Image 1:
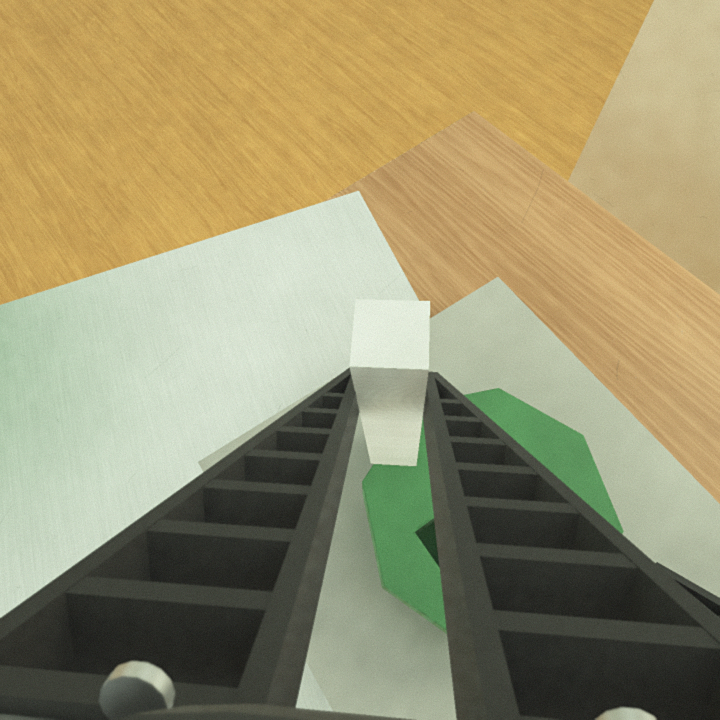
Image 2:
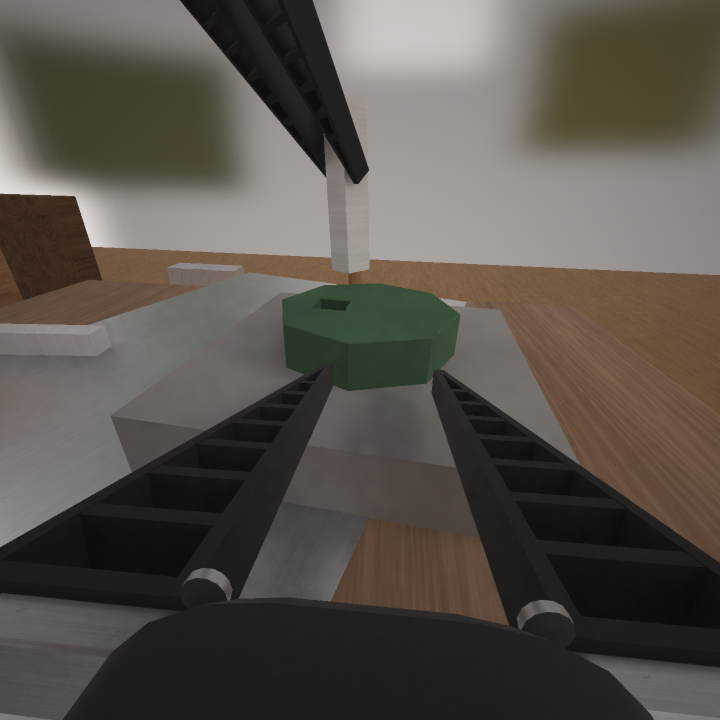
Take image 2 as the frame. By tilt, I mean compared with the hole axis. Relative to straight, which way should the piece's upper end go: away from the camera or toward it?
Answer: Its upper end should go toward the camera.
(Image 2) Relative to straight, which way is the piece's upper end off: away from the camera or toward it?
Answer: Its upper end is off away from the camera.
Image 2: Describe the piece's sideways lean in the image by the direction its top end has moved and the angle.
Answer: Left, 3°
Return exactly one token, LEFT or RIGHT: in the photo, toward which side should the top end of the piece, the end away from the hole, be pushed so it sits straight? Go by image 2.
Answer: RIGHT
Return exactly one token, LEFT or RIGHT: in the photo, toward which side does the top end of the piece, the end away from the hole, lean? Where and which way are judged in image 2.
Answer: LEFT
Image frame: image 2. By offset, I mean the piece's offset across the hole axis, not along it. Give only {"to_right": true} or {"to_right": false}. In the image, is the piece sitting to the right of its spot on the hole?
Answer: {"to_right": true}
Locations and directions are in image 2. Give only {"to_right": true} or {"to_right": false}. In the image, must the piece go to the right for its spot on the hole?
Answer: {"to_right": false}
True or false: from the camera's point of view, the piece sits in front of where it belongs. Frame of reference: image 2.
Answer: False
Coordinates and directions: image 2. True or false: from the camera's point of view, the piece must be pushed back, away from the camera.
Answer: False
